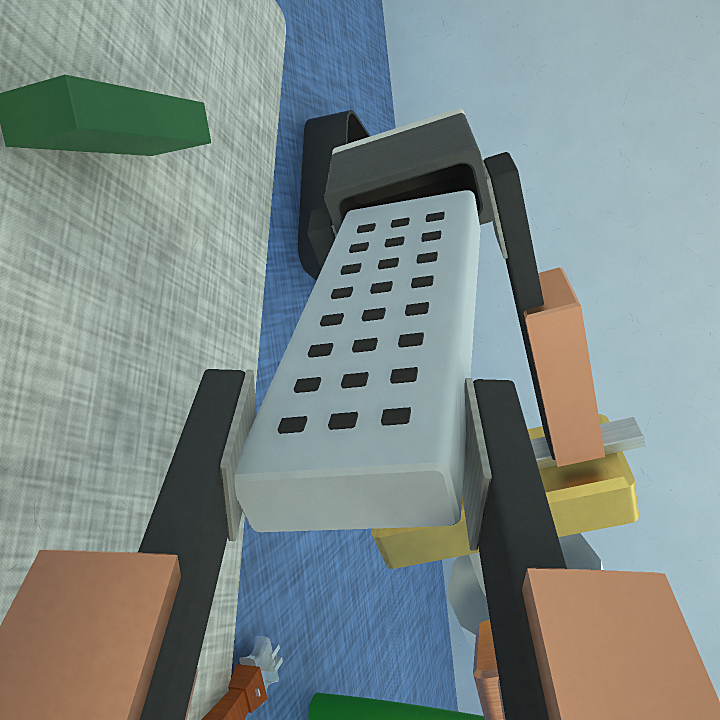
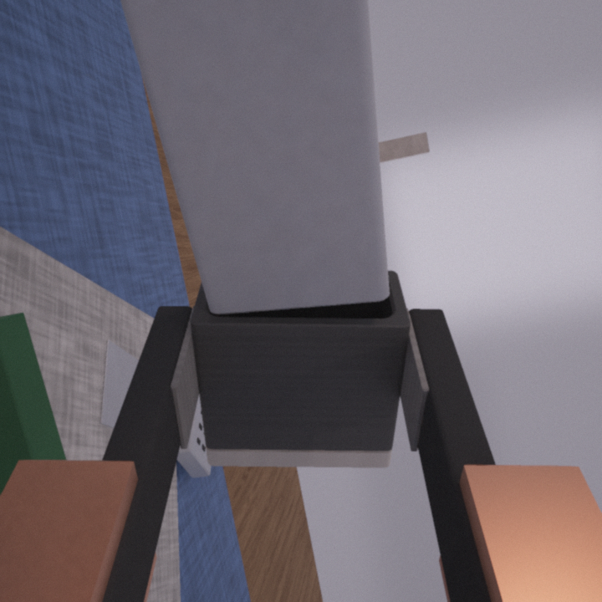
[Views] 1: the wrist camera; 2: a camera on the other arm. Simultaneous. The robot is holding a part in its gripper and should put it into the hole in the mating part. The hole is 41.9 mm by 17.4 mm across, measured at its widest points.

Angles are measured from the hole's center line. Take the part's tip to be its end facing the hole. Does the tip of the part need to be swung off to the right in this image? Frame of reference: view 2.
No.
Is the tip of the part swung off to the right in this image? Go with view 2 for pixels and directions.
Yes.
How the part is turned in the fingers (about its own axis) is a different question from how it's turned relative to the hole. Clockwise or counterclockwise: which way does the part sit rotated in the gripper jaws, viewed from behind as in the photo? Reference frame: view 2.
Counterclockwise
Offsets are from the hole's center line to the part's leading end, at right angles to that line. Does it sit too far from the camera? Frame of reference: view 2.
No.
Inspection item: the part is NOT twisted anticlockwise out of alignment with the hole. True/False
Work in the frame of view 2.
True
